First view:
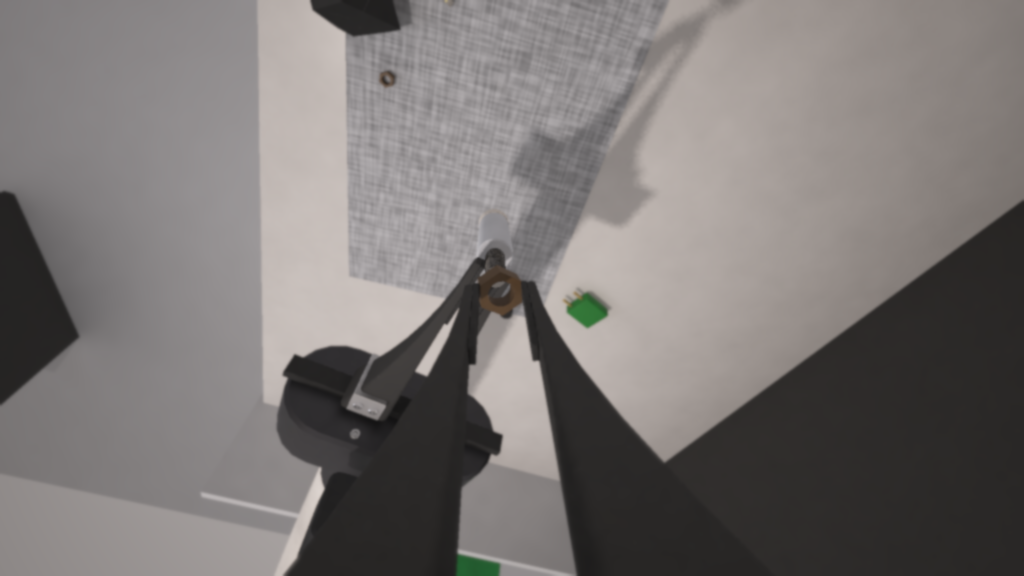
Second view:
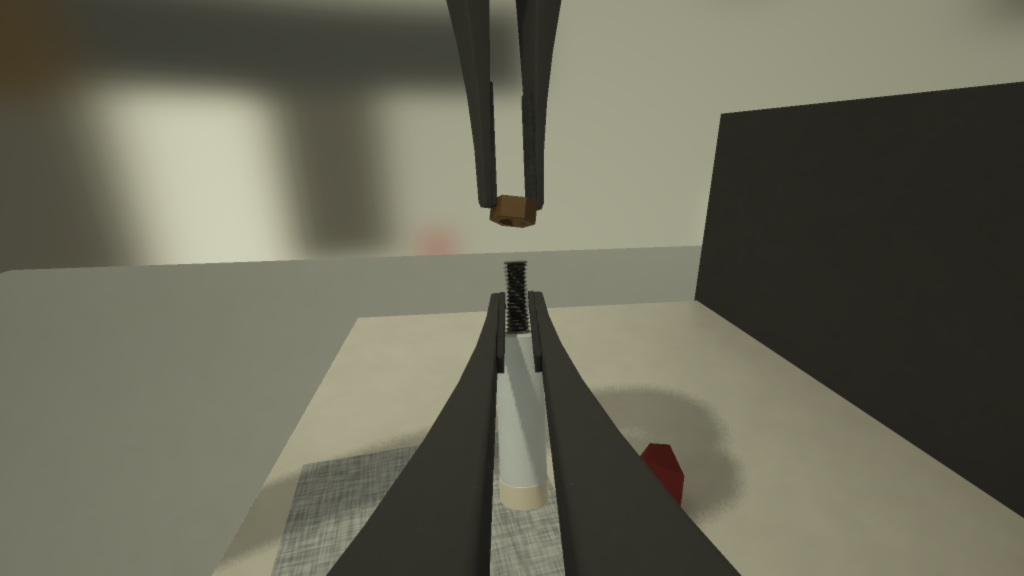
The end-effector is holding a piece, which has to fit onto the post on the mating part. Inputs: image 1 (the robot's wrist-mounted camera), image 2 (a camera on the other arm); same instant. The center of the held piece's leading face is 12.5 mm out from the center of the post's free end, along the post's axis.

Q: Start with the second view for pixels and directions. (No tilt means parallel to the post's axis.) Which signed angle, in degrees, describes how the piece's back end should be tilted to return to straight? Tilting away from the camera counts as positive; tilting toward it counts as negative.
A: -5°
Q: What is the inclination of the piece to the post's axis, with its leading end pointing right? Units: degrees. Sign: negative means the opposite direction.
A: -8
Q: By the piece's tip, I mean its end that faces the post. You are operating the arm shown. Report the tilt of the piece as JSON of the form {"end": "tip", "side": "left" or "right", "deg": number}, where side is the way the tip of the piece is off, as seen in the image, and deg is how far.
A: {"end": "tip", "side": "left", "deg": 8}
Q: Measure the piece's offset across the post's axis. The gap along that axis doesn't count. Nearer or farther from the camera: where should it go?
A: nearer
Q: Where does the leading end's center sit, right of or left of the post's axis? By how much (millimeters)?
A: 1 mm left
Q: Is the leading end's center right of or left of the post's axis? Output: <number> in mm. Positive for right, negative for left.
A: -1
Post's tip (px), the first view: [495, 277]
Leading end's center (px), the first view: [497, 286]
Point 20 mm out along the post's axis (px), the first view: [496, 301]
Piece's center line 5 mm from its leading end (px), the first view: [500, 292]
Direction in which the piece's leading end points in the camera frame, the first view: [-0.21, -0.38, 0.90]
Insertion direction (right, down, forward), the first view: [-0.05, -0.39, 0.92]
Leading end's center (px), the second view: [512, 222]
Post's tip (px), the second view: [515, 261]
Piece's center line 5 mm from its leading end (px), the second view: [513, 207]
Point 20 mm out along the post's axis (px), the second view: [513, 197]
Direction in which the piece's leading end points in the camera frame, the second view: [-0.10, 0.99, -0.08]
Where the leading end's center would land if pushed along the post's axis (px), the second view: [513, 261]
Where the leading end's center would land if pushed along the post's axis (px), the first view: [496, 272]
